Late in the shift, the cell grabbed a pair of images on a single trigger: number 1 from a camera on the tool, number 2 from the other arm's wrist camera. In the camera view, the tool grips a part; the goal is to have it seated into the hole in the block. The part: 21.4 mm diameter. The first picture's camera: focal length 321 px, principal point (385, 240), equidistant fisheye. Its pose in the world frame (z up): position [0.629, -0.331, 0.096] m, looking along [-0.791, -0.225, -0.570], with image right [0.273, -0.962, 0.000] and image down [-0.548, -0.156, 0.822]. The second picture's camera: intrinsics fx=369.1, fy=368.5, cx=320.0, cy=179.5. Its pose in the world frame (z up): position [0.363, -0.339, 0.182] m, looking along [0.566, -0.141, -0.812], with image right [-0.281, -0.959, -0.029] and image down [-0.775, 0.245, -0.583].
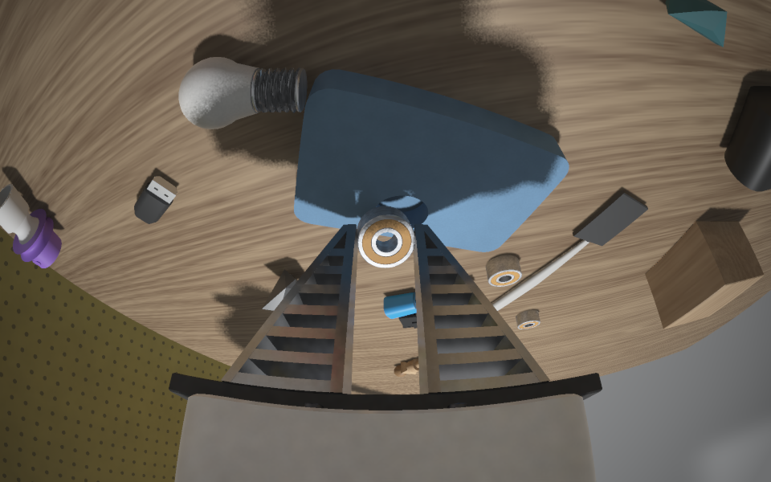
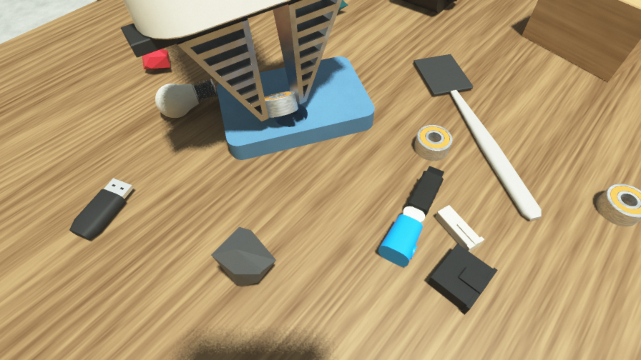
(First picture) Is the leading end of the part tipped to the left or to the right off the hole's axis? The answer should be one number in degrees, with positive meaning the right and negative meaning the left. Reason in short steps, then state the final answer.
Leading end at (383, 231)
10 mm back along its center line: (386, 242)
If it were straight, that would be at (383, 253)
The difference has a component of 3.5 px to the right
At about 2.7 px/mm, that's 3.5 / 2.7 = 1.3 mm
Its tail end leans asin(1.3 / 10) = 7° that way, so its leading end points to the left
Answer: -7
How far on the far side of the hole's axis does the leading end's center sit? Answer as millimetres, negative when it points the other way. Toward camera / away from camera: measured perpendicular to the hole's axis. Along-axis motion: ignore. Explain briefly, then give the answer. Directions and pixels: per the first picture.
The first picture: leading end at (383, 231), hole at (401, 214)
The second picture: leading end at (281, 112), hole at (290, 114)
Let g be the gap along the axis, d the offset away from the first picture's camera, and s the offset to the right in the first picture
s ≈ -7.0 mm
In the first picture it looks 6.7 mm out along the axis: 0.77 g + 0.64 d + 0.02 s = 6.7
In the second picture it looks 2.2 mm out along the axis: 0.72 g - 0.62 d + 0.3 s = 2.2
Solving: g = 7.5 mm, d = 1.7 mm
Answer: 1.7
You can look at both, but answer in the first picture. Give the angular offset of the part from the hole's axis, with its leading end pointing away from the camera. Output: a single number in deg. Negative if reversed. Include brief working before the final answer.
If it were straight, the part would be seen about 54° from end-on
It's seen about 23° from end-on
Its tail end leans 54 - 23 = 31° nearer to the camera, so its leading end points further from the camera
Answer: 31
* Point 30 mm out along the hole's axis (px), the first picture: (403, 280)
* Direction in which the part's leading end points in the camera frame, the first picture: [-0.11, -0.41, 0.91]
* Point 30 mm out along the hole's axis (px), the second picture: (285, 77)
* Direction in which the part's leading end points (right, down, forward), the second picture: [0.20, 0.89, 0.40]
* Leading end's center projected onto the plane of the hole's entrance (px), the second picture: (282, 120)
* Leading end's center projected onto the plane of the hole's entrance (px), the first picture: (383, 217)
